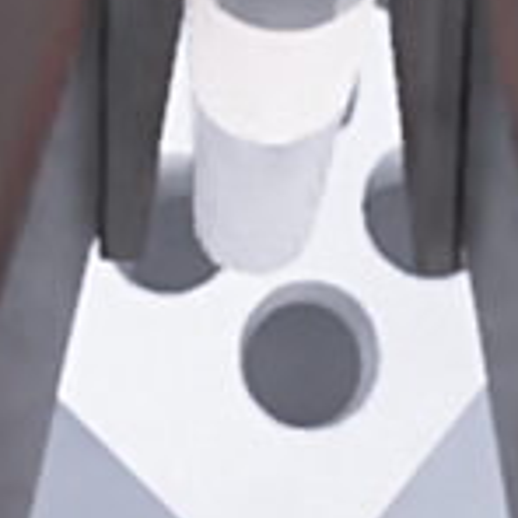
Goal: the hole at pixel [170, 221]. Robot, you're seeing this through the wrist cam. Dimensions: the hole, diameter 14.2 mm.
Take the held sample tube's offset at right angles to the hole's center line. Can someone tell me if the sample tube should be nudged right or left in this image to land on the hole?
It should be nudged left.

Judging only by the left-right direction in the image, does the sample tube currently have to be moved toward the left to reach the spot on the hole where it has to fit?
Yes

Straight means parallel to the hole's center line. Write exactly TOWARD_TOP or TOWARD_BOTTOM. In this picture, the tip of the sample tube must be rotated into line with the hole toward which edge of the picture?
TOWARD_TOP

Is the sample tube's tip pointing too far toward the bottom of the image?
Yes

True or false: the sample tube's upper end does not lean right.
false

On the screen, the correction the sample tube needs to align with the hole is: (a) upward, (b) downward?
(a) upward
